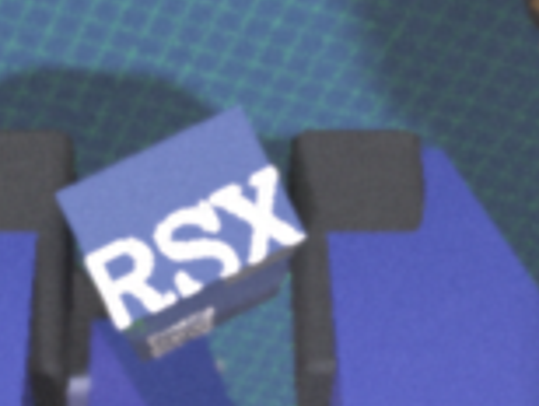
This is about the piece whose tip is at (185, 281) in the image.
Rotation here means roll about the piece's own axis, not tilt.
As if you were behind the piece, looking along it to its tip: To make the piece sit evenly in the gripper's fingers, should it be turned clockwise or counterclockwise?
clockwise
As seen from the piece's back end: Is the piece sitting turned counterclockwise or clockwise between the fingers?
counterclockwise
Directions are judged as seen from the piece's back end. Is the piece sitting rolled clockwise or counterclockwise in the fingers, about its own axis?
counterclockwise
